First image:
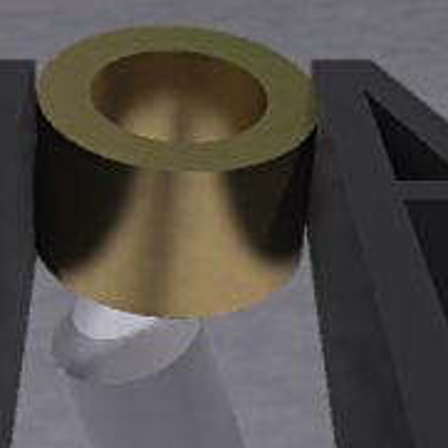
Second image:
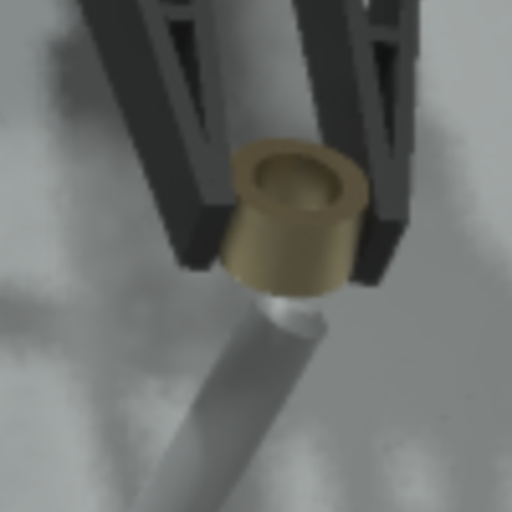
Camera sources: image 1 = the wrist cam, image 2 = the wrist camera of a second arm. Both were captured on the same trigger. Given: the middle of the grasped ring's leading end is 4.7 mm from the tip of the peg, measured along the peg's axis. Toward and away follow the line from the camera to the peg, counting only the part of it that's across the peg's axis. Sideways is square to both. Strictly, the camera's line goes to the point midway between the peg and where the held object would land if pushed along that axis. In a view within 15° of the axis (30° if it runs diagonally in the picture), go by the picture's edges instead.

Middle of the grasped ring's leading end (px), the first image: (167, 240)
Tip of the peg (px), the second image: (297, 298)
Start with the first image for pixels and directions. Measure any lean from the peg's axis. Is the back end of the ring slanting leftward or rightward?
It slants rightward.
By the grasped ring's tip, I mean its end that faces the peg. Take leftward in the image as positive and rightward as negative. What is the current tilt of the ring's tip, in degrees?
18.4°
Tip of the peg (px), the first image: (118, 306)
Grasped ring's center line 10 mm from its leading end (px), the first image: (178, 103)
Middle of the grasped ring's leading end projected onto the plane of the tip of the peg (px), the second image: (265, 286)
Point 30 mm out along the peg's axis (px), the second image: (412, 87)
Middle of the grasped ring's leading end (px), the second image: (282, 254)
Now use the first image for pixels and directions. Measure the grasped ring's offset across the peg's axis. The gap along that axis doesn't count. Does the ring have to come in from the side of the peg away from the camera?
No
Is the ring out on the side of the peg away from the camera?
No
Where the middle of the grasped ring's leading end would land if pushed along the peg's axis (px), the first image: (185, 294)
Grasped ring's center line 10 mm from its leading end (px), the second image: (297, 185)
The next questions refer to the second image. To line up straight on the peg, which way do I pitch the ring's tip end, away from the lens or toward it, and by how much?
Toward the lens, 12.8°
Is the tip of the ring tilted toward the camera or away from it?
away
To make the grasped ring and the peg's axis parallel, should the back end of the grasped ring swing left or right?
Right
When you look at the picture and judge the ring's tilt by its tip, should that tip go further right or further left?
The tip should go further left.
